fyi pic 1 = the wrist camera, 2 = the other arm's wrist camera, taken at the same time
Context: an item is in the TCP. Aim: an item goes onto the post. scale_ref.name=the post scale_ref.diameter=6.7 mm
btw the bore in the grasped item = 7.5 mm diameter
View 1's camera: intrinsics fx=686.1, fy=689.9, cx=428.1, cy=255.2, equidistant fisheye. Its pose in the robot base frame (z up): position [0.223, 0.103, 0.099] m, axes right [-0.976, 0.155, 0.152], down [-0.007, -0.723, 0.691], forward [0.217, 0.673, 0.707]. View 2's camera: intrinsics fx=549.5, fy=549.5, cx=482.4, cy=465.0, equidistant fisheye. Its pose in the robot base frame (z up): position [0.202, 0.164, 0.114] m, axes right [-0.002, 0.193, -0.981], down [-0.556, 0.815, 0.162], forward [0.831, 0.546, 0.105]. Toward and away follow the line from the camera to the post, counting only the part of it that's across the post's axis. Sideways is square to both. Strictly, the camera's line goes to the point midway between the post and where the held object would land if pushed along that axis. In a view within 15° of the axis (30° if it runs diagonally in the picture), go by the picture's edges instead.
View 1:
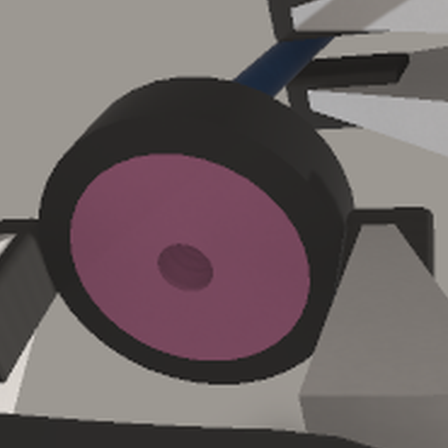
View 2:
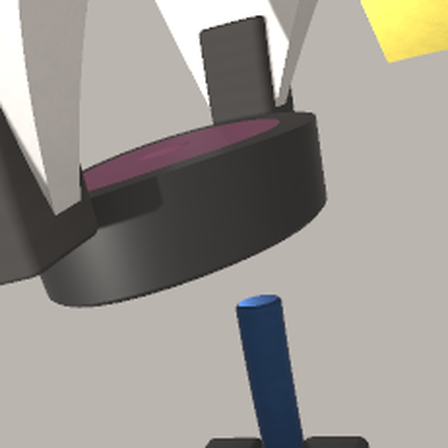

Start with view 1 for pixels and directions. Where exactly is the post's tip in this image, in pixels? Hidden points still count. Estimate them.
(226, 114)
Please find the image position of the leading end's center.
(210, 214)
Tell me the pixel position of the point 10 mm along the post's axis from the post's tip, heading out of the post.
(195, 145)
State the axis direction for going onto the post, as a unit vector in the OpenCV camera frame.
[0.19, -0.57, 0.80]
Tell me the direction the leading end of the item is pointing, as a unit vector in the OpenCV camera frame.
[0.00, -0.58, 0.81]
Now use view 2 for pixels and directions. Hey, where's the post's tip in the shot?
(258, 300)
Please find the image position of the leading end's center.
(184, 235)
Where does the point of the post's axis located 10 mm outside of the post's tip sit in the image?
(249, 231)
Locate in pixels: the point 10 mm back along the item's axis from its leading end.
(167, 170)
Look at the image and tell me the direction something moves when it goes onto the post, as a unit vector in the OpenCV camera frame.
[0.00, 0.84, 0.55]
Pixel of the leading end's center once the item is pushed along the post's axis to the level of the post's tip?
(195, 305)
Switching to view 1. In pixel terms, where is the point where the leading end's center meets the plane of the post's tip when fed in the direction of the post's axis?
(240, 177)
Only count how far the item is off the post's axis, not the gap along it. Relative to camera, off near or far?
Far
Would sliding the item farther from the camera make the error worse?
Yes
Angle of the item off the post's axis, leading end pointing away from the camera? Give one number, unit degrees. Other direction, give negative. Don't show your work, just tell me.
8.3
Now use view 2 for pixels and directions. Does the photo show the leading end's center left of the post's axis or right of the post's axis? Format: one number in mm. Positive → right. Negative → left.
-9
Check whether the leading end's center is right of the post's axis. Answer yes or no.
no
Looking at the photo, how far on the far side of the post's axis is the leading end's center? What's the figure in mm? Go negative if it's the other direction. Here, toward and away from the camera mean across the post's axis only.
5
